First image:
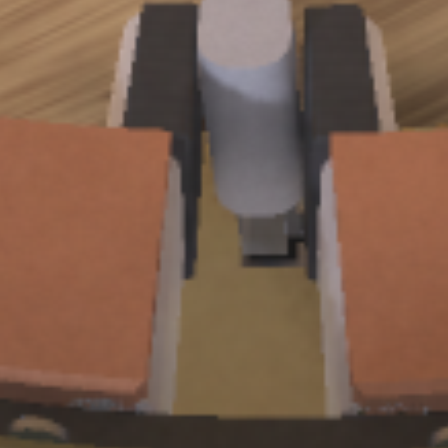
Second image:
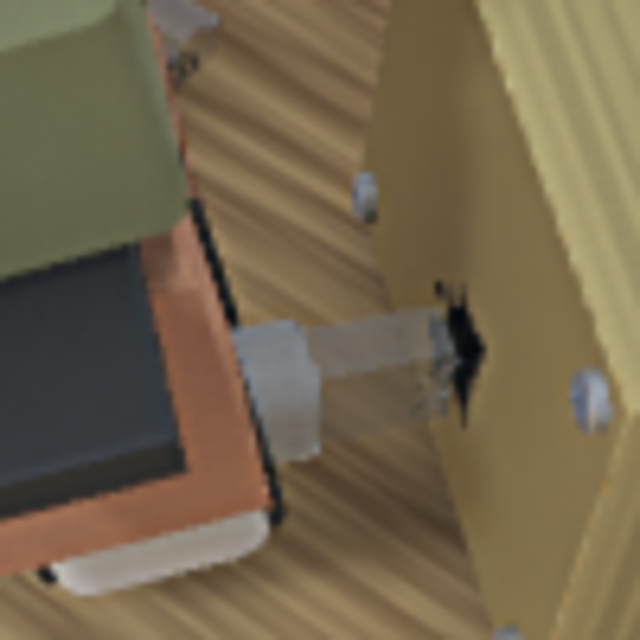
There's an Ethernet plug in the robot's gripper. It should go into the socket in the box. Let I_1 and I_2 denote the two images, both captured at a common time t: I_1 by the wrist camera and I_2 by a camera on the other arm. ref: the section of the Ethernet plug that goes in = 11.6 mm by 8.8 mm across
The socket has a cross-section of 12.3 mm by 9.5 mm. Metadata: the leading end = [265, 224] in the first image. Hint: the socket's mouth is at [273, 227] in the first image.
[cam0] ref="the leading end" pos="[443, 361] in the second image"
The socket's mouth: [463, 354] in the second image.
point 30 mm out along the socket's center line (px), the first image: [270, 129]
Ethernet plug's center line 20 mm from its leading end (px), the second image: [260, 396]
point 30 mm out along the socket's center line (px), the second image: [186, 391]
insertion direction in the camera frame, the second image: [0.99, -0.13, 0.10]
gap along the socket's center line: 2.5 mm
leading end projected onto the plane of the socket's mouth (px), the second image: [466, 358]
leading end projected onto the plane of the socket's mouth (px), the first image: [265, 231]
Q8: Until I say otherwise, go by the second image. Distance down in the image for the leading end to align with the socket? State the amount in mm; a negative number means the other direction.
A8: -0.5
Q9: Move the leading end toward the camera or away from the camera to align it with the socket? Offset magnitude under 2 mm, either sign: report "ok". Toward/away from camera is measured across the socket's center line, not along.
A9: ok
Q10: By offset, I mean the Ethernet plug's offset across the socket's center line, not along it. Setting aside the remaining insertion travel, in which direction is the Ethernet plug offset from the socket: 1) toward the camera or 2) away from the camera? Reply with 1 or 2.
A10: 1
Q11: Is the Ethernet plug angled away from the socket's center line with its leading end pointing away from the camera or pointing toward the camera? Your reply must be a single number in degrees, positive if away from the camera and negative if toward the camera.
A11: -1
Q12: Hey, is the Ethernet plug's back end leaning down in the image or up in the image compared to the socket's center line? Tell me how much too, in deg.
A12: down, 3°
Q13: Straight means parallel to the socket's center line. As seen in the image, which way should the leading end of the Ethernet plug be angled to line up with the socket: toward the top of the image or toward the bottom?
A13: bottom
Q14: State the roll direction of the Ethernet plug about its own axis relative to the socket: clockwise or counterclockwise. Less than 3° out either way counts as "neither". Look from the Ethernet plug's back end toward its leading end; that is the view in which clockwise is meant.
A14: neither
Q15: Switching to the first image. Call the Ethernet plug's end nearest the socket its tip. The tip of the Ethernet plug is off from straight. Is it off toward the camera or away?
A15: toward
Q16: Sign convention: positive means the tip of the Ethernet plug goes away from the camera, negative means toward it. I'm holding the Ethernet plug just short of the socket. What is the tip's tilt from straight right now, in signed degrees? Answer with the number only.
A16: -3
